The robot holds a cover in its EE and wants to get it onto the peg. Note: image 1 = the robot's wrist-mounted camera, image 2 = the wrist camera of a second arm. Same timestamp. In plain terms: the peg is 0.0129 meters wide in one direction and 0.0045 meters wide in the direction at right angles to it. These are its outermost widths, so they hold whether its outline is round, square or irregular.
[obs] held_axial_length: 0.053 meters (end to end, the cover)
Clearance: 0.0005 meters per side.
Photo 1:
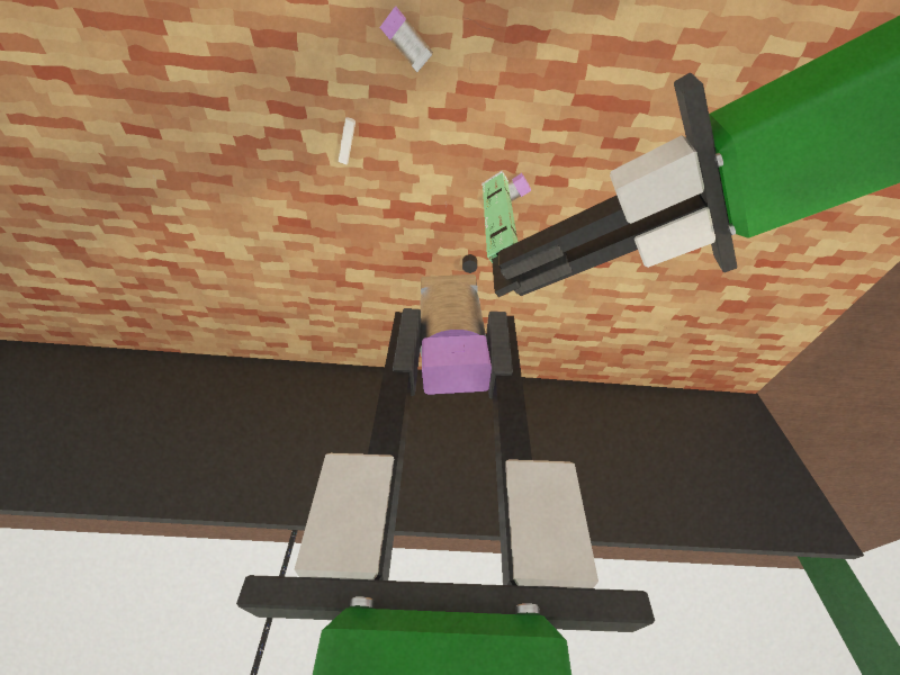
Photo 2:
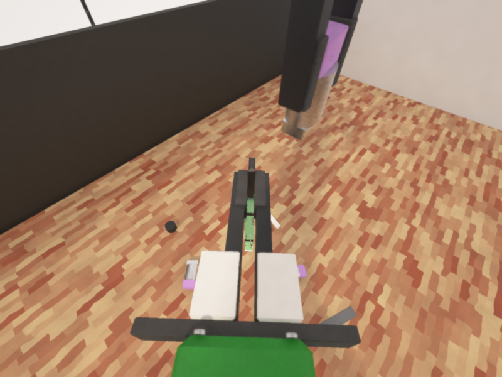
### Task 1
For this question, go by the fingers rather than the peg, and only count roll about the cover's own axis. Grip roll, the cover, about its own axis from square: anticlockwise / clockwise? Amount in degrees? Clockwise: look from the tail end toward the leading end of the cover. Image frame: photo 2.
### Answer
2° anticlockwise
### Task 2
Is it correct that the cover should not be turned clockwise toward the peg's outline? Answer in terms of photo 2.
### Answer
Yes
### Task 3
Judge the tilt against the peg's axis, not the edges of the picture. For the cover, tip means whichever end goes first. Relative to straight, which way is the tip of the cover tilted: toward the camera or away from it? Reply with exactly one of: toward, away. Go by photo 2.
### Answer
away
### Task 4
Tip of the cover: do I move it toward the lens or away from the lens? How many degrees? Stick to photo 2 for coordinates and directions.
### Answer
Toward the lens, 6°
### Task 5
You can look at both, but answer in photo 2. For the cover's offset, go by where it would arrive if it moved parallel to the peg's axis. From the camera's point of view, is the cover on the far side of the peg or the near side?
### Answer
The far side
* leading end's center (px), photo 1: [448, 289]
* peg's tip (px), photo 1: [507, 291]
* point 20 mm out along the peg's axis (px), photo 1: [510, 317]
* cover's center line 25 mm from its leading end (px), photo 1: [451, 326]
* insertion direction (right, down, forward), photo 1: [0.03, -0.71, 0.70]
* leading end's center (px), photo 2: [300, 125]
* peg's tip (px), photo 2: [252, 163]
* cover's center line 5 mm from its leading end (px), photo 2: [301, 119]
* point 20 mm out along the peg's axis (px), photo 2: [252, 139]
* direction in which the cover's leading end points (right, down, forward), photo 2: [-0.01, 0.54, 0.84]
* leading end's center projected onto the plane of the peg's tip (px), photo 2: [294, 149]
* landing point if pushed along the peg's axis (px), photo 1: [449, 263]
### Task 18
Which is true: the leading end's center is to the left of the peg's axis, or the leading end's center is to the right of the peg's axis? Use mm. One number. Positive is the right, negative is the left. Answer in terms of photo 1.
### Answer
-28.0
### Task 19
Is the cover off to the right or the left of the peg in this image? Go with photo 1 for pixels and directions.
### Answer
The left
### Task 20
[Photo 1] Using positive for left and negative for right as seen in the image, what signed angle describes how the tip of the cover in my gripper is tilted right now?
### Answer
5°
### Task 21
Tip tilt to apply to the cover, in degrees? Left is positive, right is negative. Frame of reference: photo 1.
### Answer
-5°
